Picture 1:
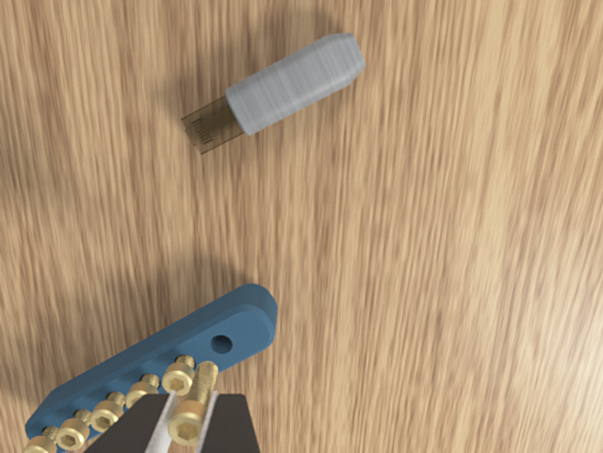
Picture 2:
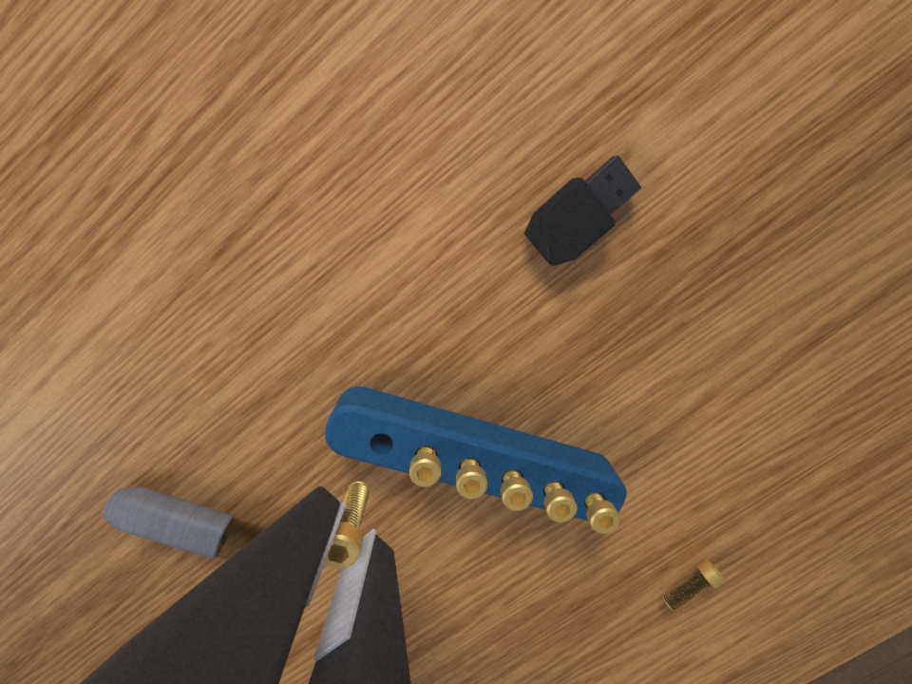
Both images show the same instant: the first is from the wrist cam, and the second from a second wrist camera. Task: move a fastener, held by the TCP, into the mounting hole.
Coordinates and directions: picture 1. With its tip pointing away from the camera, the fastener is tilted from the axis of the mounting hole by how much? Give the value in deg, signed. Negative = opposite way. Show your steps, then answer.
If it were straight, the fastener would be seen about 39° from end-on
It's seen about 37° from end-on
Its rear end leans 39 - 37 = 2° nearer to the camera, so its tip points further from the camera
So: 2
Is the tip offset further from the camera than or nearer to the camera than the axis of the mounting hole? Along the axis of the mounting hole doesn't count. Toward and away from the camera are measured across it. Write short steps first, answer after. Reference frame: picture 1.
Picture 1: tip at (207, 369), mounting hole at (221, 344)
Picture 2: tip at (359, 490), mounting hole at (381, 443)
Let g be the gap along the axis, d the offset away from picture 1's camera, and s the offset to the right in picture 1
s ≈ -1.5 mm
In picture 1 it looks 7.5 mm out along the axis: 0.58 g + 0.81 d + 0.01 s = 7.5
In picture 2 it looks 13.2 mm out along the axis: 0.5 g - 0.53 d - 0.69 s = 13.2
Solving: g = 19.4 mm, d = -4.6 mm
So: Nearer
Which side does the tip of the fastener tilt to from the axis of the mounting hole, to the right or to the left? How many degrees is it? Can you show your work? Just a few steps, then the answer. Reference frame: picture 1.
Tip at (207, 369)
20 mm back along its center line: (190, 421)
If it were straight, that would be at (189, 423)
The difference has a component of 0.1 px to the left
At about 4.27 px/mm, that's 0.1 / 4.27 = 0.0 mm
Its rear end leans asin(0.0 / 20) = 0° that way
So: 0 degrees
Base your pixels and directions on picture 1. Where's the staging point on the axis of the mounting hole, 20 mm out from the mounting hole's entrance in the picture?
(208, 385)
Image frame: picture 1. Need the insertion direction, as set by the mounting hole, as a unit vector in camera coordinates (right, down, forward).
[0.01, -0.33, 0.95]
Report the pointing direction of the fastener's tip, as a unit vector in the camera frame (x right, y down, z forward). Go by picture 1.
[0.00, -0.29, 0.96]
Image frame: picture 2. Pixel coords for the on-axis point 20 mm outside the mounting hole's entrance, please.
(372, 481)
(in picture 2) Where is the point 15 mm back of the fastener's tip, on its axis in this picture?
(346, 528)
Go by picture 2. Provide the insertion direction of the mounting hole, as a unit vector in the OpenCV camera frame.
[-0.03, -0.28, 0.96]
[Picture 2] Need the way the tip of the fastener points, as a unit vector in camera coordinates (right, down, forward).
[0.00, -0.29, 0.96]
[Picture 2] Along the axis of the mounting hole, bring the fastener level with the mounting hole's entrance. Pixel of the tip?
(369, 453)
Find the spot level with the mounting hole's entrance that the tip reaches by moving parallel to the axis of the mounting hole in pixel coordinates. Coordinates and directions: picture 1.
(220, 331)
